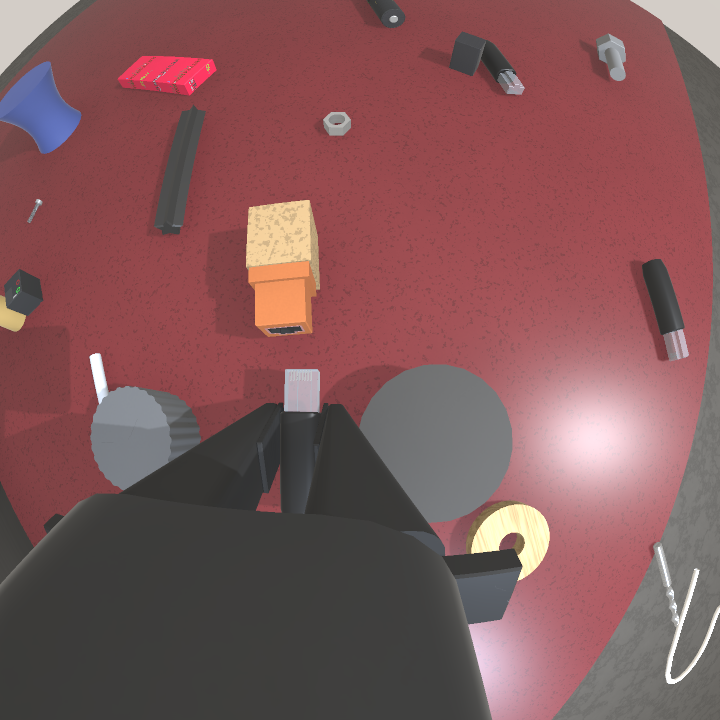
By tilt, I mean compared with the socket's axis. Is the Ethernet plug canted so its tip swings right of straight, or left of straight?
Right
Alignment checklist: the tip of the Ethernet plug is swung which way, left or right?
right
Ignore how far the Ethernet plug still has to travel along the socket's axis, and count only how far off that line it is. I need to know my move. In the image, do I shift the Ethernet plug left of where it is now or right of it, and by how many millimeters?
Left of it, 5.9 mm
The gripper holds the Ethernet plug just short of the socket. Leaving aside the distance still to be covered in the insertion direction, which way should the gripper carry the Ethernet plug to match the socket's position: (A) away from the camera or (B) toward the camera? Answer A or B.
A
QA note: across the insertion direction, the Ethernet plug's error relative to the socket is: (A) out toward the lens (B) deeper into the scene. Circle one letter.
A
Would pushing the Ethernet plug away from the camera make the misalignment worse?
No
